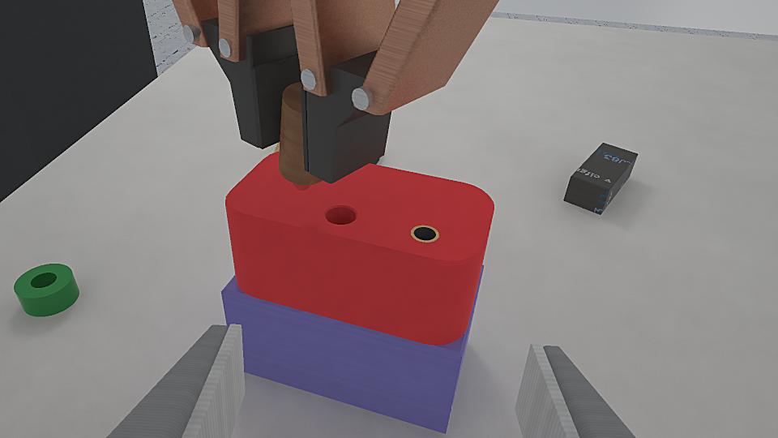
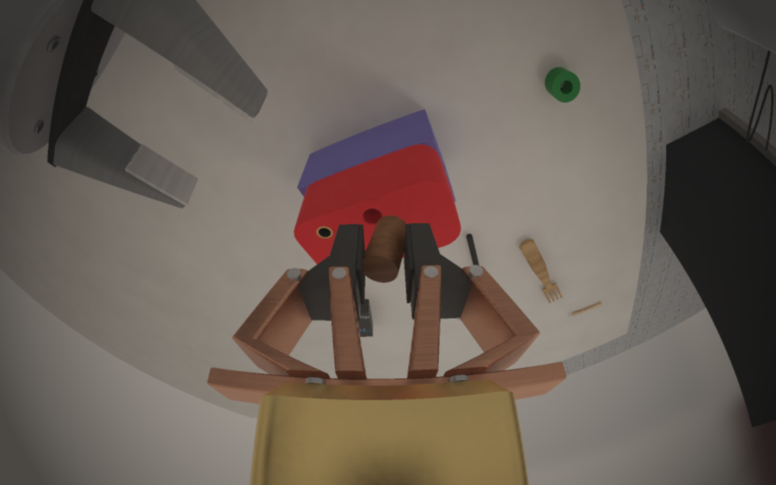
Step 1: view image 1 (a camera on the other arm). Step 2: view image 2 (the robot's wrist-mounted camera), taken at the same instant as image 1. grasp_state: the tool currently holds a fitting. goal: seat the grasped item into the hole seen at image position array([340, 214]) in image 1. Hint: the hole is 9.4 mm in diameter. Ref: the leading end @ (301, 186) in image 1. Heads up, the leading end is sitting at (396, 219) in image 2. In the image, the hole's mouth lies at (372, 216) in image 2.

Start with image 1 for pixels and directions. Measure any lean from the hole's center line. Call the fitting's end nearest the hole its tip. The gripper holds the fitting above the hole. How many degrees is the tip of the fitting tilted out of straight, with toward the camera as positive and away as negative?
-12°
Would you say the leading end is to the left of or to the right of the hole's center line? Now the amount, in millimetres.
Left, 12 mm
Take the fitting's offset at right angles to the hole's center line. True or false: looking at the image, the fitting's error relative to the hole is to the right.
False
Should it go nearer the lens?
Yes
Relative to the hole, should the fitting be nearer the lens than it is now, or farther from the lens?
Nearer
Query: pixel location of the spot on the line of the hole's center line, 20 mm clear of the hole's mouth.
(341, 156)
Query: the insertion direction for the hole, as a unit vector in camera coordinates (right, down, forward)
[-0.05, 0.81, 0.58]
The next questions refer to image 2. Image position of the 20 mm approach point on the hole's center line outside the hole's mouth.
(371, 247)
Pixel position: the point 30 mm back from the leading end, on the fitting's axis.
(380, 266)
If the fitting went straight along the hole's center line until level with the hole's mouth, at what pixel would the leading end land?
(395, 207)
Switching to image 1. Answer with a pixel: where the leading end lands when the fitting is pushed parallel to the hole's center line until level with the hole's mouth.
(302, 207)
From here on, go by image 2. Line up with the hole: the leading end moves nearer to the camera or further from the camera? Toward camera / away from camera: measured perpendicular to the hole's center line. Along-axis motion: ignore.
Further
